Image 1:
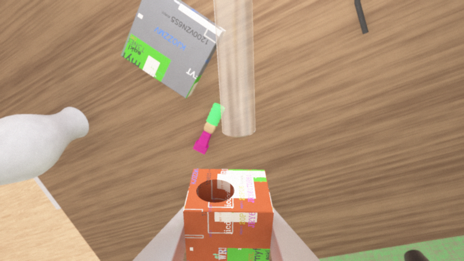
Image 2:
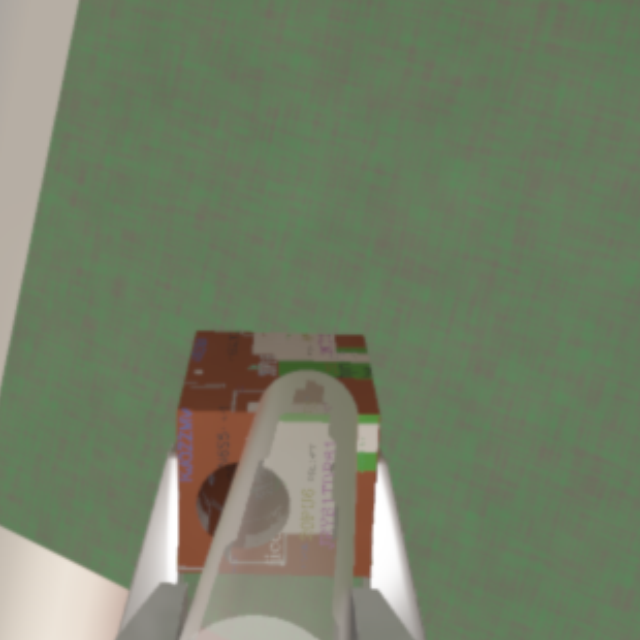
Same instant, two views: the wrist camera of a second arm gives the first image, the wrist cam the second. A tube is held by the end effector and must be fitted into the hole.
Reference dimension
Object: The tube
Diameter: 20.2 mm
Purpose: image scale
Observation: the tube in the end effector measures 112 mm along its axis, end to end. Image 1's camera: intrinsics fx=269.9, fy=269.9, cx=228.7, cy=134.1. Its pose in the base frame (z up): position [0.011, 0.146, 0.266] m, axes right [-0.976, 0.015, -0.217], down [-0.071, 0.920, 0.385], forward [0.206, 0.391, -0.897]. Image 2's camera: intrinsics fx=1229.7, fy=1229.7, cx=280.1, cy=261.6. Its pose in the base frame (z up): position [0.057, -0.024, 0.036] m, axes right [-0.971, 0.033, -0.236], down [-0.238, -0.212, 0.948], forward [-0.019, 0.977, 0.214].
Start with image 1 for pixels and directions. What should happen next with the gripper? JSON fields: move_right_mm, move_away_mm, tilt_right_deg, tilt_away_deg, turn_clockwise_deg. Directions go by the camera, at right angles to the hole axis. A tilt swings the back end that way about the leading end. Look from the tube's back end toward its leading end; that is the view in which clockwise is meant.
{"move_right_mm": -13.1, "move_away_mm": -29.3, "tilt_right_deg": 4, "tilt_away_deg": -5, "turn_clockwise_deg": 0}
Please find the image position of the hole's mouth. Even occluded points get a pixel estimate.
[215, 190]
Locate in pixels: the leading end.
[238, 132]
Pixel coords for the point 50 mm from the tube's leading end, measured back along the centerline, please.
[235, 45]
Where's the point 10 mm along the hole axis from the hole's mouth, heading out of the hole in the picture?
[215, 174]
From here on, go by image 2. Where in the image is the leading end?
[307, 418]
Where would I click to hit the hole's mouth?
[243, 505]
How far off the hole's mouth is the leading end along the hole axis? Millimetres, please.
22 mm
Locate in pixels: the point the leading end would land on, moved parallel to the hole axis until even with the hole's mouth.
[305, 381]
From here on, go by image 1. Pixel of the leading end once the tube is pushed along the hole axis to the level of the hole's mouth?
[237, 162]
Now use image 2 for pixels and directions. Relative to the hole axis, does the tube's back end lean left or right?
left
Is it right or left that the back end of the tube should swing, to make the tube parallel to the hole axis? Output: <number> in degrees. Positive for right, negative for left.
4
